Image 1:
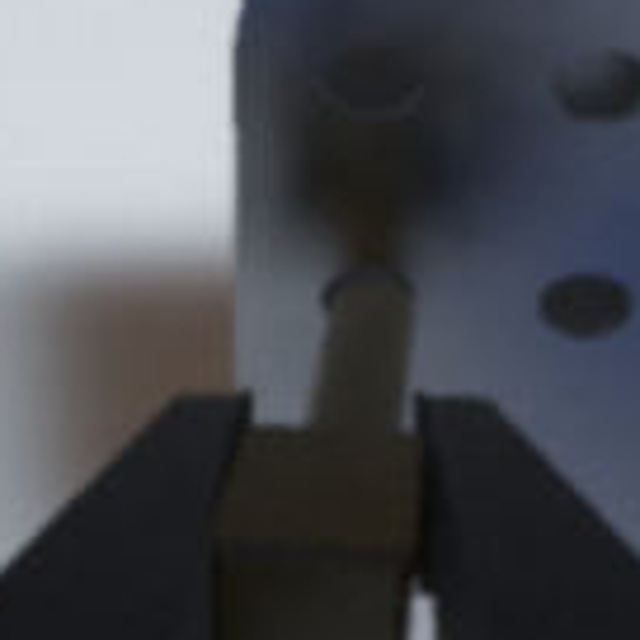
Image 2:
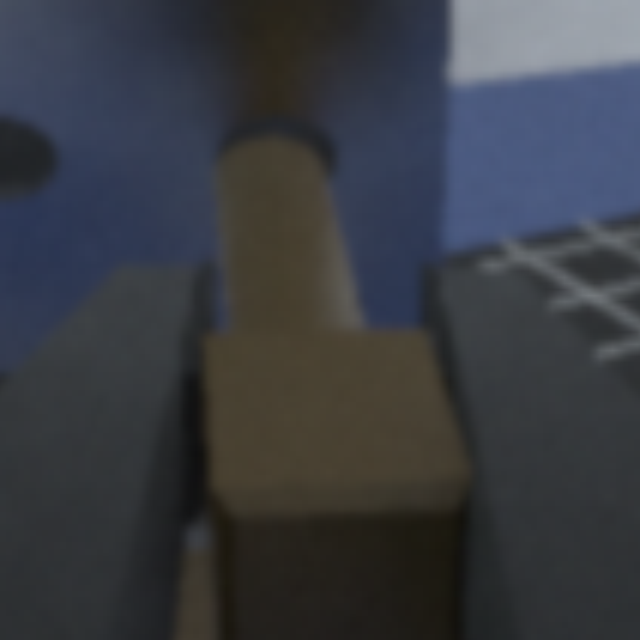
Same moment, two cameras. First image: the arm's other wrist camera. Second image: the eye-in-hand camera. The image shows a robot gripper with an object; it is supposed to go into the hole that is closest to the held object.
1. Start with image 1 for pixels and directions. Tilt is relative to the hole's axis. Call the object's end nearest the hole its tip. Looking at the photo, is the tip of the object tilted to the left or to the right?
To the right.
